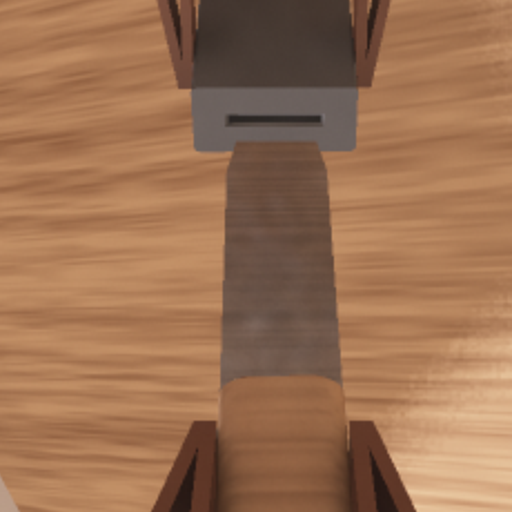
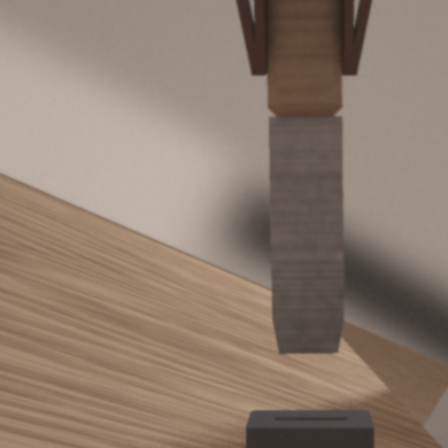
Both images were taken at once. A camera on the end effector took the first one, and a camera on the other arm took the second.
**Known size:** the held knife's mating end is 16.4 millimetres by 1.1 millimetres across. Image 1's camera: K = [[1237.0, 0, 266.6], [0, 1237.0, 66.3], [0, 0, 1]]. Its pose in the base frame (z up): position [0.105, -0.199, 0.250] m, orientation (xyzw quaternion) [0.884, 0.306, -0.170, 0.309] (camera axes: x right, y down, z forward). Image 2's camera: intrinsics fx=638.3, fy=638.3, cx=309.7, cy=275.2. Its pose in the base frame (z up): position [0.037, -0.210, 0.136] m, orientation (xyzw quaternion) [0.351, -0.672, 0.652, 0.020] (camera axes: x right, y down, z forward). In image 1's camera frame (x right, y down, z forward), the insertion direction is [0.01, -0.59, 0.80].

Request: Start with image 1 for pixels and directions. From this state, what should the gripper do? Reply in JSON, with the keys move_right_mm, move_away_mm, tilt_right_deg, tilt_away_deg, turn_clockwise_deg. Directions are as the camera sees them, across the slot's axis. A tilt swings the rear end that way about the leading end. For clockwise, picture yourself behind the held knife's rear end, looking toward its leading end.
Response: {"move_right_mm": -0.3, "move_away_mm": 9.8, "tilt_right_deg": -1, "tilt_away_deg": 1, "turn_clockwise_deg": 0}
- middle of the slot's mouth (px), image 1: [274, 120]
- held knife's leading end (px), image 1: [276, 142]
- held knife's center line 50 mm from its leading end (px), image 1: [280, 373]
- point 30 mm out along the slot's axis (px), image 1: [274, 234]
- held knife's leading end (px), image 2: [308, 353]
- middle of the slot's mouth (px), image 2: [310, 418]
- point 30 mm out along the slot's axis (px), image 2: [310, 297]
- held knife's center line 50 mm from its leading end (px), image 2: [305, 132]
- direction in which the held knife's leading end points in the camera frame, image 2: [0.01, 1.00, 0.09]
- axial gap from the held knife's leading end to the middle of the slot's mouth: 18.0 mm
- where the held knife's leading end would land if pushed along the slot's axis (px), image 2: [308, 430]
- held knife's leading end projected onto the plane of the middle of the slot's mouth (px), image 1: [276, 78]
